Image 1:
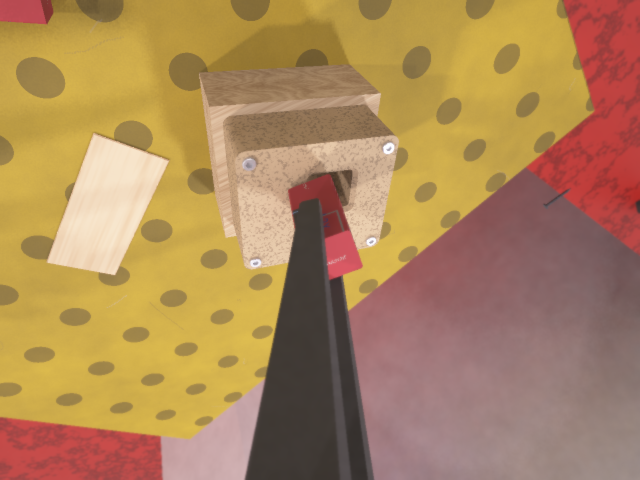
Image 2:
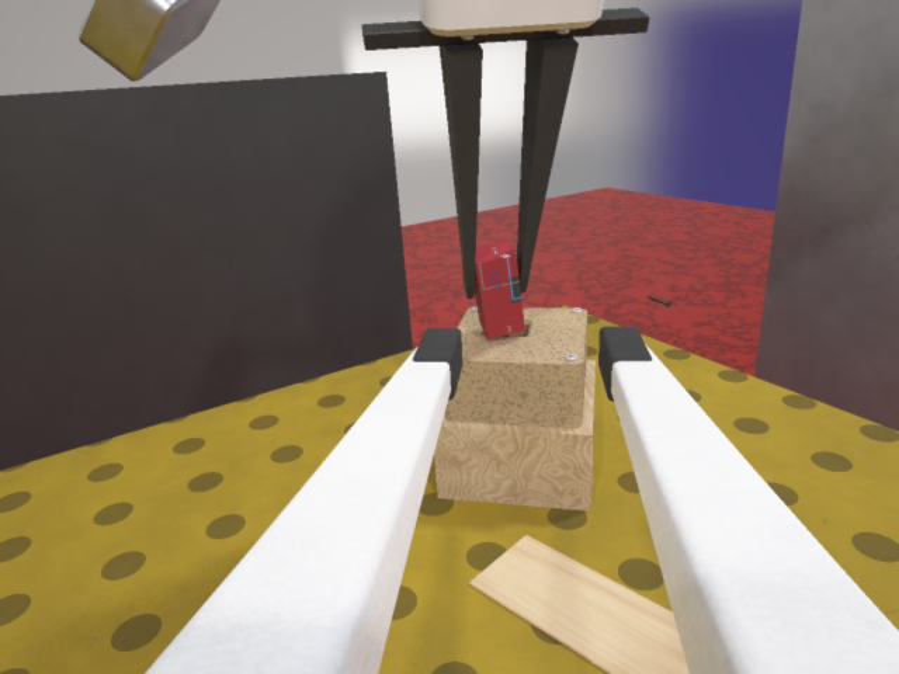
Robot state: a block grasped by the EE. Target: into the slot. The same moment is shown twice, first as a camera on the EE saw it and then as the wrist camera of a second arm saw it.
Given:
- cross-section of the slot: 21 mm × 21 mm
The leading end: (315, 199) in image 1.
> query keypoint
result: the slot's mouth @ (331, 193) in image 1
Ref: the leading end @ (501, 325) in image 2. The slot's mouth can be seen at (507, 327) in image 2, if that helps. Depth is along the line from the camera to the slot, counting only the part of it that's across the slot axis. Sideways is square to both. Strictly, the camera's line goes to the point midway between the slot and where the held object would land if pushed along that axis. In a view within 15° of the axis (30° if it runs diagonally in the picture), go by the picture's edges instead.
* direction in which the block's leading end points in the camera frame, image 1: [-0.15, -0.61, 0.78]
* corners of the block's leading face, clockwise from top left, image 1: (287, 189), (329, 173), (343, 208), (302, 223)
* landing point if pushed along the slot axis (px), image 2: (502, 334)
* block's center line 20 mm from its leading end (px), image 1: (322, 225)
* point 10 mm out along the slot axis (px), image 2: (507, 309)
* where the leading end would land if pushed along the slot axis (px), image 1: (312, 193)

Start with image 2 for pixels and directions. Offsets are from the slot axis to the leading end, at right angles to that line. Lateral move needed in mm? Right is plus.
2.9 mm

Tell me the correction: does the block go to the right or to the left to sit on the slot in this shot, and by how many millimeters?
To the right, 2.9 millimeters
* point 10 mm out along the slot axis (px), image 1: (338, 205)

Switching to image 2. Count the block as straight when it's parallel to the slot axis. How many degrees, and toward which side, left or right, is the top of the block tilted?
5 degrees, left

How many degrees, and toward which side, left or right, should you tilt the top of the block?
5 degrees, right
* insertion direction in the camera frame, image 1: [-0.32, -0.64, 0.70]

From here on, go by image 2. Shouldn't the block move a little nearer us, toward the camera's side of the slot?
No

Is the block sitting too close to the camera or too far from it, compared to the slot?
Too close

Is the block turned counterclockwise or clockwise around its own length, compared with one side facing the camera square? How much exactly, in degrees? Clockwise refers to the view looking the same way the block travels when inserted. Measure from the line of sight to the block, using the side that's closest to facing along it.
9 degrees counterclockwise

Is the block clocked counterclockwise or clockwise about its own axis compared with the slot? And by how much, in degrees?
21 degrees counterclockwise

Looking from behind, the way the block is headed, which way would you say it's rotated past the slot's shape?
Counterclockwise.

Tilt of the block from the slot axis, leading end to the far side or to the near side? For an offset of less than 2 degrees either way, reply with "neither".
far side

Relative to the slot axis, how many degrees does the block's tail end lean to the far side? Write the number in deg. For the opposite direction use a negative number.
-9
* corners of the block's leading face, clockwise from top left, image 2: (478, 320), (516, 312), (526, 330), (487, 339)
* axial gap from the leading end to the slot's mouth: 4.7 mm
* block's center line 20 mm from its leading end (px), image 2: (497, 291)
